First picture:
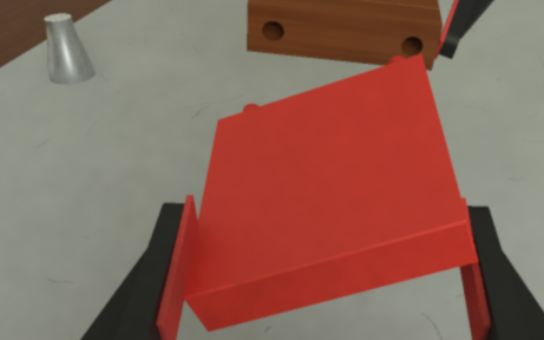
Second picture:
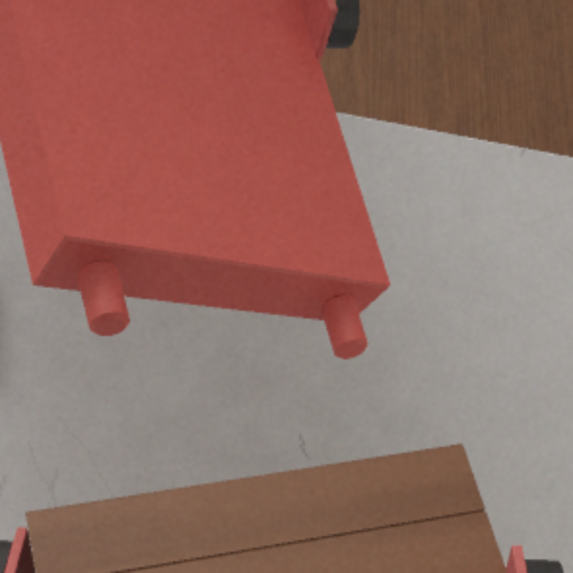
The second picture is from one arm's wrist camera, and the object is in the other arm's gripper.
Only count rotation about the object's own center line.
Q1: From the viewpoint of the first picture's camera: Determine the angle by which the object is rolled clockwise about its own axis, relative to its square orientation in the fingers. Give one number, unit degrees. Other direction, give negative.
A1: -20

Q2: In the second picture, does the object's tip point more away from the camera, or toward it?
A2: Toward
